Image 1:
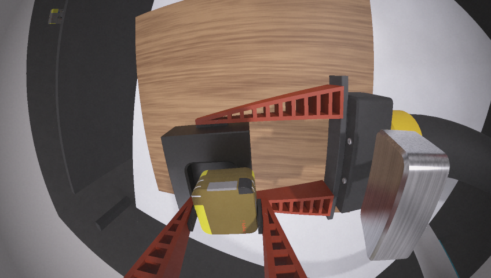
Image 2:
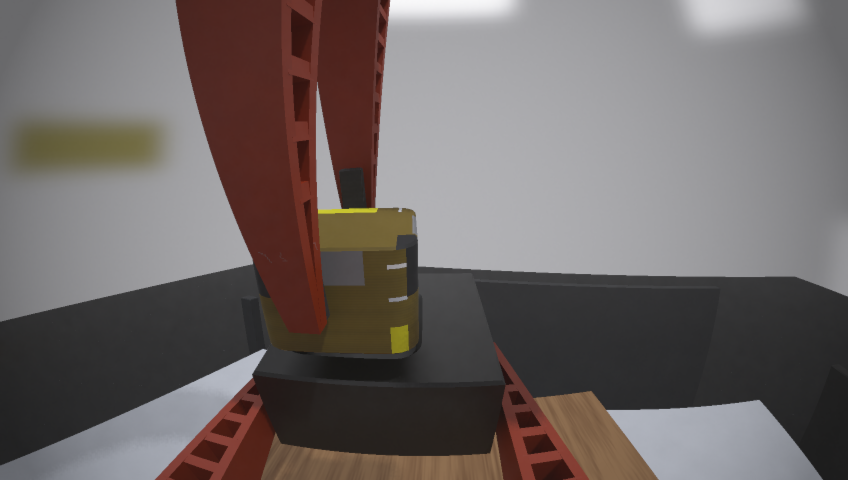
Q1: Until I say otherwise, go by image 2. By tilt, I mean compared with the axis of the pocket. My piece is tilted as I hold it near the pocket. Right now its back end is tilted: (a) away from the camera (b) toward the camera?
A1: a

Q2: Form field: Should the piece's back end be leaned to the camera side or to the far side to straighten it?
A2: The back end should be leaned 2° to the camera side.

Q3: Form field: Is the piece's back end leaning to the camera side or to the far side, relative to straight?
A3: The back end leans 2° to the far side.

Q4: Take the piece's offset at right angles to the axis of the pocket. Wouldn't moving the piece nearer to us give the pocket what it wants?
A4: No

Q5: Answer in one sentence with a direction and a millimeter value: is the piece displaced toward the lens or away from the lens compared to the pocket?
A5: It is displaced 13.2 mm toward the lens.

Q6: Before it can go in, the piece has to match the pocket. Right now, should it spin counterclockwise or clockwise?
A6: clockwise

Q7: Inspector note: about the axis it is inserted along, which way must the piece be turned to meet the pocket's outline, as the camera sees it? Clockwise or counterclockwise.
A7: clockwise

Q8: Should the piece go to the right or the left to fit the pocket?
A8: It should go to the right.

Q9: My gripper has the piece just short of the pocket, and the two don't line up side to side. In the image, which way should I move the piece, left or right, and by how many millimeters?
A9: Right, 2.3 mm

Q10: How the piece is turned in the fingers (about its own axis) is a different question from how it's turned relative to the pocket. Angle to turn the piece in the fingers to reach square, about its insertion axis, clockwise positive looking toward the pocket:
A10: +6°

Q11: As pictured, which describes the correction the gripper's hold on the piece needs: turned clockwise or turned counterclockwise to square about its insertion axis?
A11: It needs to be turned clockwise.

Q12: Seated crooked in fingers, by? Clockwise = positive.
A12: -6°
